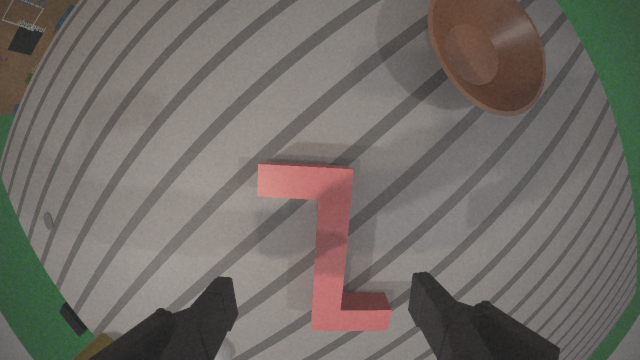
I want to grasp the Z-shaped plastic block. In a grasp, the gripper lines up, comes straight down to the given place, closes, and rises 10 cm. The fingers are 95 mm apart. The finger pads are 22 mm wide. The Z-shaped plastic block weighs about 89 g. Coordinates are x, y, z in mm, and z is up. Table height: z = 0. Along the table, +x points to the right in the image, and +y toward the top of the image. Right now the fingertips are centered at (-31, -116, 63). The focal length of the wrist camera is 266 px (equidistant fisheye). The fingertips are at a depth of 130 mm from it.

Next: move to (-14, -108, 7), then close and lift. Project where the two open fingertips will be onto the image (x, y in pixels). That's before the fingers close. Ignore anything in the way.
(279, 247) and (409, 242)

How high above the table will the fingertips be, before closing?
7 mm

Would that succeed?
Yes.

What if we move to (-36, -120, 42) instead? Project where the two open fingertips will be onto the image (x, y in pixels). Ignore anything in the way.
(238, 285) and (391, 282)

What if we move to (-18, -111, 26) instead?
(269, 263) and (412, 257)

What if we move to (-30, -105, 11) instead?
(255, 245) and (389, 242)

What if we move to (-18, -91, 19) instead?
(269, 230) and (411, 225)

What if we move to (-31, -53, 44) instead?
(236, 178) and (408, 174)

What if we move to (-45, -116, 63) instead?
(211, 294) and (385, 294)

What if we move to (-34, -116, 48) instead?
(237, 283) and (397, 280)

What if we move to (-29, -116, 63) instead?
(238, 297) and (412, 292)
